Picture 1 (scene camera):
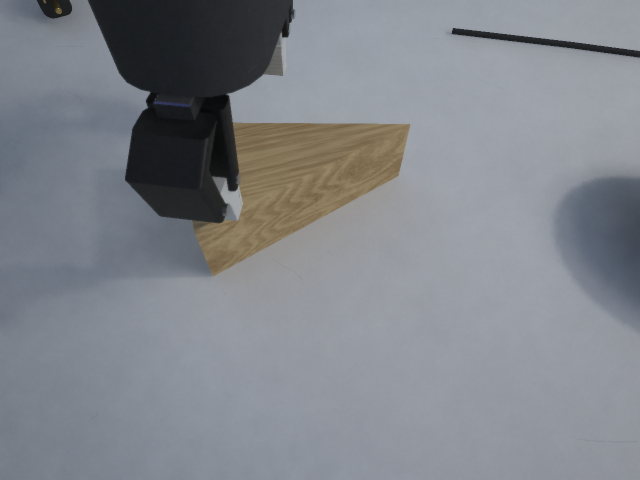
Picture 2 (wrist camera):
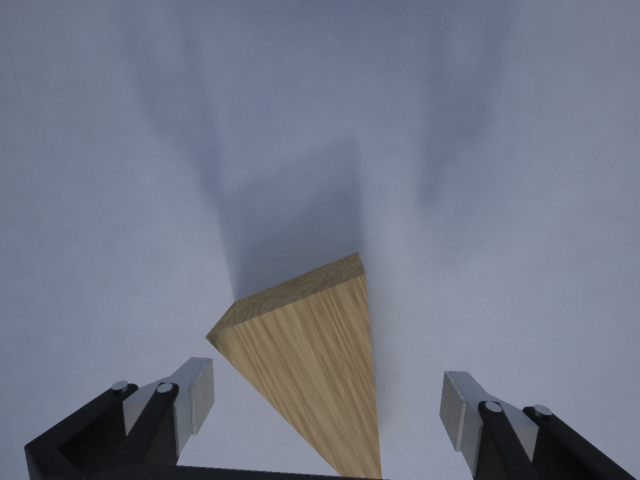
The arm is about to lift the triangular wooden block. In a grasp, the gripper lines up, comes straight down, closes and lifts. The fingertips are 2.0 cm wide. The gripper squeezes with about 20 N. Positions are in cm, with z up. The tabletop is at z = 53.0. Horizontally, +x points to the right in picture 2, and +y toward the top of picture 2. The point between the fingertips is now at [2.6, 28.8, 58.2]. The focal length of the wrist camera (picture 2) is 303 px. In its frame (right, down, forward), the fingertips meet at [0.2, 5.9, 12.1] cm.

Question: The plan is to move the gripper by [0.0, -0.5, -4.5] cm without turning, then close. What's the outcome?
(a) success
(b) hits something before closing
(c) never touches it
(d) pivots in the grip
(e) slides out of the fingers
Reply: b
